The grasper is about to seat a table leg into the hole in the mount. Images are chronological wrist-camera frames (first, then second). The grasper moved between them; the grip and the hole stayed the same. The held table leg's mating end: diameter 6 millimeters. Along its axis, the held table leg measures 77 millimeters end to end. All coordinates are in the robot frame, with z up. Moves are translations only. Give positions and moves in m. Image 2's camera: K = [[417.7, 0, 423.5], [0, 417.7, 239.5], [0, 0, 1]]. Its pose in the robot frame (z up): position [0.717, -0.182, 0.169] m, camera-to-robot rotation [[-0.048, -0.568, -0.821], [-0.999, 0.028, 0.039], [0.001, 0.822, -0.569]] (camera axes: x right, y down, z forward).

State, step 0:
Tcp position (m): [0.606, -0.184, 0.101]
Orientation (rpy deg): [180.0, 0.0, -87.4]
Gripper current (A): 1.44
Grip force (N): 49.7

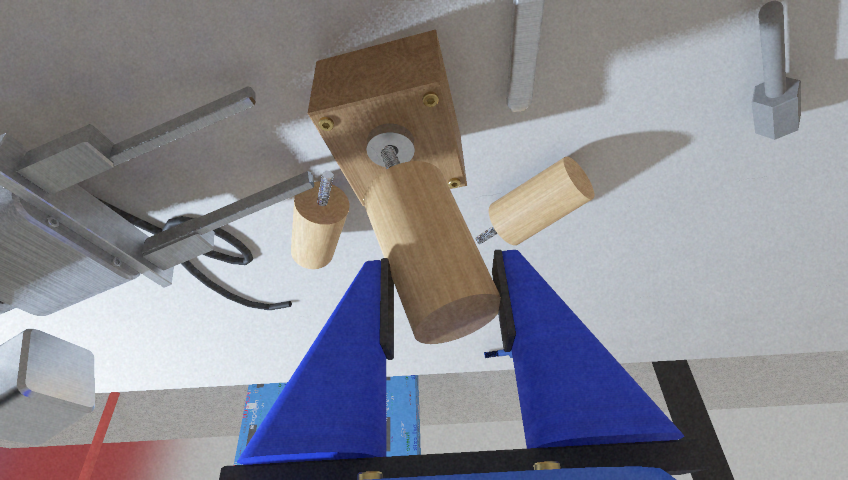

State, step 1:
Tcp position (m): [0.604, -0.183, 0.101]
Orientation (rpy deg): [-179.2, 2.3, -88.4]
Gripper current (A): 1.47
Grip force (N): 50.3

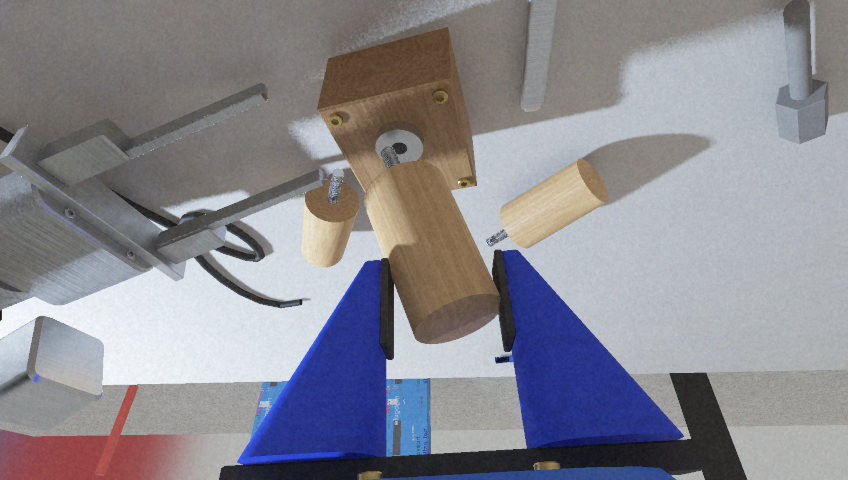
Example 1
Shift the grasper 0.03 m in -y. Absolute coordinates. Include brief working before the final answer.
Now at [0.604, -0.183, 0.101]
Move by [0.000, -0.030, 0.000]
x: 0.604 + 0.000 = 0.604
y: -0.183 - 0.030 = -0.213
z: 0.101 + 0.000 = 0.101
Answer: [0.604, -0.213, 0.101]
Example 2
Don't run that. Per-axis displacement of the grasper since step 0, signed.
[-0.002, 0.001, 0.000]
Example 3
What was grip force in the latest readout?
50.3 N
